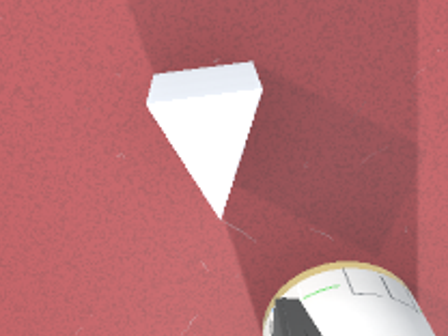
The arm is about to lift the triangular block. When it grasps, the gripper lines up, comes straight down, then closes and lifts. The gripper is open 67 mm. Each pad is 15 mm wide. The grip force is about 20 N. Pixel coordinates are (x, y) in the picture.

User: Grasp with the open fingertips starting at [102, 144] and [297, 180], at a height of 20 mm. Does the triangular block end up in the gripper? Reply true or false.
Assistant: true
